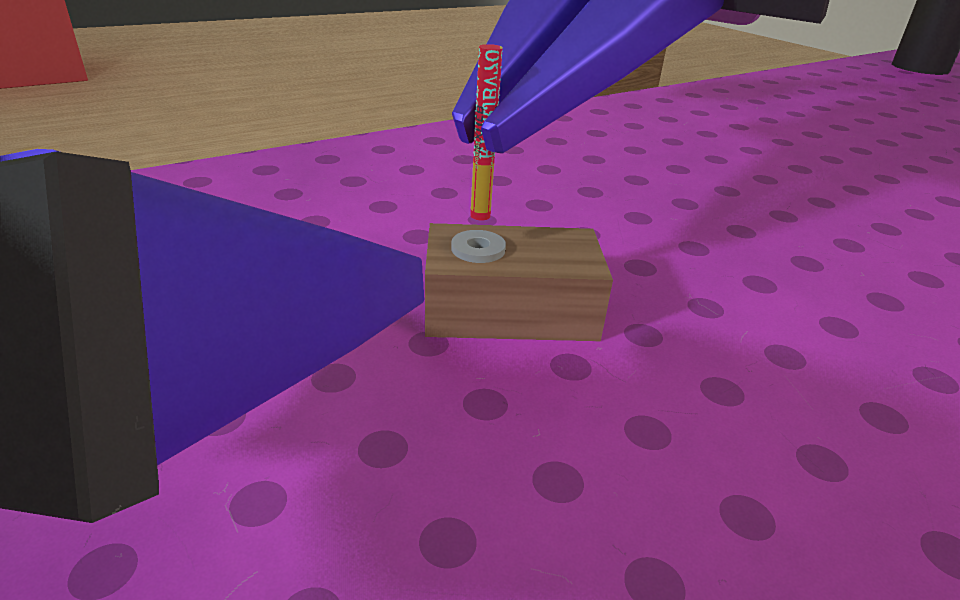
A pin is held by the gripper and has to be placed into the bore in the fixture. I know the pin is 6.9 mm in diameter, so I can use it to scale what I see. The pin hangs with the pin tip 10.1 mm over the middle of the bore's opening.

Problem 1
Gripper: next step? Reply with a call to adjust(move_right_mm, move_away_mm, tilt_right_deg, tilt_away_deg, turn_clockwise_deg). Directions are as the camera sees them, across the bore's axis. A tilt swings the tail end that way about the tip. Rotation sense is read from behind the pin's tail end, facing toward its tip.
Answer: adjust(-0.1, -0.3, 0, 0, 0)
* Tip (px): [480, 215]
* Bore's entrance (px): [478, 242]
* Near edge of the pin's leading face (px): [480, 220]
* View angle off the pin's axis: 64°
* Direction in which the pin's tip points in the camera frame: [-0.06, 0.83, 0.56]
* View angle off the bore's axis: 61°
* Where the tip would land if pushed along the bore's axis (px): [478, 242]
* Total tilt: 0°
